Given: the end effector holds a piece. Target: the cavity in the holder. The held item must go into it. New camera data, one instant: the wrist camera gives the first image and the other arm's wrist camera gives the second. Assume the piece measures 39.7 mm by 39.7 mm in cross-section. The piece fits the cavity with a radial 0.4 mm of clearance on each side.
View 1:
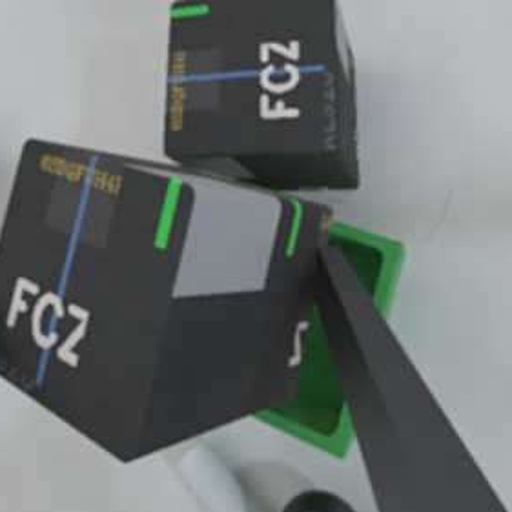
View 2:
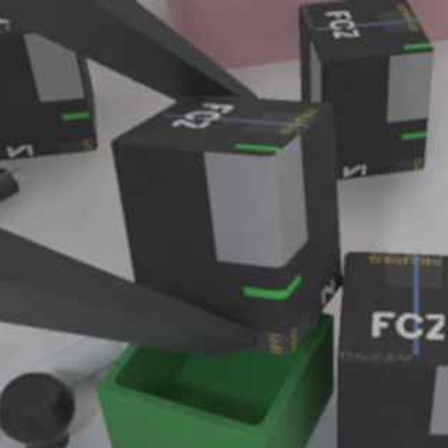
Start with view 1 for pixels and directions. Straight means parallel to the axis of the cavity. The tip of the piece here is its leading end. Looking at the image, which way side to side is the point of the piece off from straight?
Right
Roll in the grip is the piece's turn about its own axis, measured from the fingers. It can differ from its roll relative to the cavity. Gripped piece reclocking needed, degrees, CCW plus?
+18.7°
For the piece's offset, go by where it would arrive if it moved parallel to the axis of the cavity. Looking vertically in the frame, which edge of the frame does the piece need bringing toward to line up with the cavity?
The bottom edge
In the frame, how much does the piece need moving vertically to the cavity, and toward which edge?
7.2 mm, toward the bottom edge
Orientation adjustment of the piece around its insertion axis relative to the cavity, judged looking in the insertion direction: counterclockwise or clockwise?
clockwise
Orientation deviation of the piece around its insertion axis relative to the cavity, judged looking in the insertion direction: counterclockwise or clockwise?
counterclockwise
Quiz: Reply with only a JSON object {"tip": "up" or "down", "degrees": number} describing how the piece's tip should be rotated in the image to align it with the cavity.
{"tip": "down", "degrees": 3.1}
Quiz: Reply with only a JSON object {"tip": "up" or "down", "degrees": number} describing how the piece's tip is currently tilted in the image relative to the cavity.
{"tip": "up", "degrees": 3.1}
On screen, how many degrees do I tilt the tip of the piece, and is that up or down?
3.1°, down
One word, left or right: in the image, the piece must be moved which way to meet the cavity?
right
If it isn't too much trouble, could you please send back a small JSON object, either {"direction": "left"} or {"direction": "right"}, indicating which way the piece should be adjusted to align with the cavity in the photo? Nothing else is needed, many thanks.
{"direction": "right"}
